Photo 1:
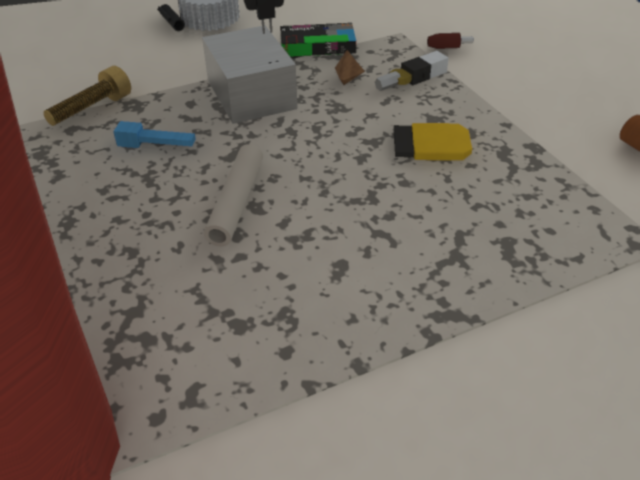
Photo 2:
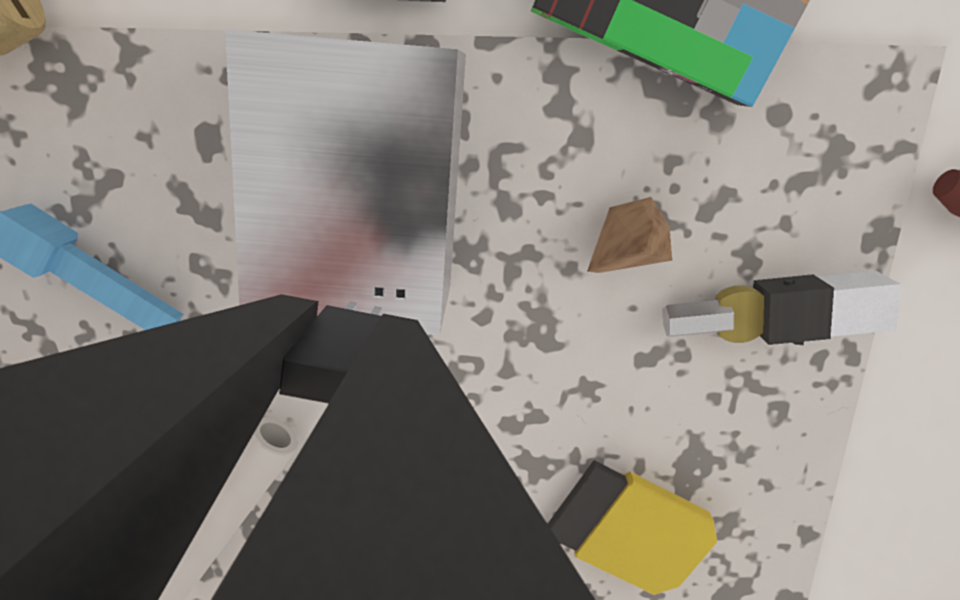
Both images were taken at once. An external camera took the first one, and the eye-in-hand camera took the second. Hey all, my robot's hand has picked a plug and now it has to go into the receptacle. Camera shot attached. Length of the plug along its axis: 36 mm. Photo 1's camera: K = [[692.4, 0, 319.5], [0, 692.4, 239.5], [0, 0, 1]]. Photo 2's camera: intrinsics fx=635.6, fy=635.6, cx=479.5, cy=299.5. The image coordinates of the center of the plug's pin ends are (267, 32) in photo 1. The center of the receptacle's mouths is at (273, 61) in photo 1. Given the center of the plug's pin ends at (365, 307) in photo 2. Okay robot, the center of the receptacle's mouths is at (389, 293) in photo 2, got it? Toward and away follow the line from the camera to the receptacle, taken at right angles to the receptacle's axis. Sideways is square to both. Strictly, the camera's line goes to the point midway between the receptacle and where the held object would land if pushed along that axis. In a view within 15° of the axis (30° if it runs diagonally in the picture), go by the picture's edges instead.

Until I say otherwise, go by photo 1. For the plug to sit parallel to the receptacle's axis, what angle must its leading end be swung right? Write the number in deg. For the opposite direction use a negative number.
-0.7

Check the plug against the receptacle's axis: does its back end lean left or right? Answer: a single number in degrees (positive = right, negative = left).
-0.7

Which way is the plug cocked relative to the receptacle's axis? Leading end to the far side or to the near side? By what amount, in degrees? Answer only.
near side, 2.2 deg

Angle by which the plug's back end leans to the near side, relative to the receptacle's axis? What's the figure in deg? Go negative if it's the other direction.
-2.2

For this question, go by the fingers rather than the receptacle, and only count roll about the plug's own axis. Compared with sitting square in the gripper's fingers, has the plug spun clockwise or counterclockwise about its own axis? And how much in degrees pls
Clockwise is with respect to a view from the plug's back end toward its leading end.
0.0 deg

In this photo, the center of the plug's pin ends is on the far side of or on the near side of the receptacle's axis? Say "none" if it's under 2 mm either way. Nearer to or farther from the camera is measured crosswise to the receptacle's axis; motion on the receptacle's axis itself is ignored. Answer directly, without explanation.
far side

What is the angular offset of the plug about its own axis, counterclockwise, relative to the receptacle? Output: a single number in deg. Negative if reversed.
-6.6

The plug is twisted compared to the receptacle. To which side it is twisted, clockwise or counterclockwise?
Clockwise
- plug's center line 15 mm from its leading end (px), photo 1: (265, 10)
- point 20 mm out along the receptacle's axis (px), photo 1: (271, 33)
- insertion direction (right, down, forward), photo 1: [0.01, 0.73, 0.68]
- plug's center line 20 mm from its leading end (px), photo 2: (342, 343)
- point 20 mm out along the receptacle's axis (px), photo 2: (373, 325)
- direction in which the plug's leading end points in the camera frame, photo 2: [0.02, -0.30, 0.95]
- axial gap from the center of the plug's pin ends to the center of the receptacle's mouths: 20 mm
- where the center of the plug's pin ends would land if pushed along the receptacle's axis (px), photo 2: (382, 278)
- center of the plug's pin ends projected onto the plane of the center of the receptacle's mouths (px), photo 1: (269, 59)
